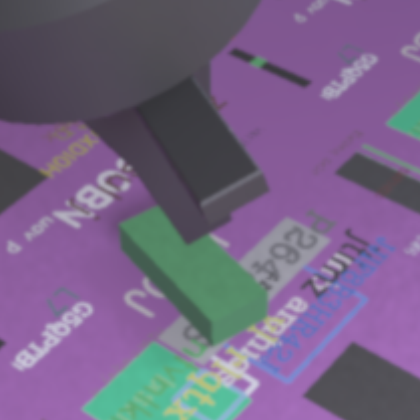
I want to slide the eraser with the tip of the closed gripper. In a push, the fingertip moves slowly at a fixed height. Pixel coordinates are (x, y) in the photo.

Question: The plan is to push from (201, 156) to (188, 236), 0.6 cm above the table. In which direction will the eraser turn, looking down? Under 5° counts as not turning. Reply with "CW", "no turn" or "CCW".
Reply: CCW
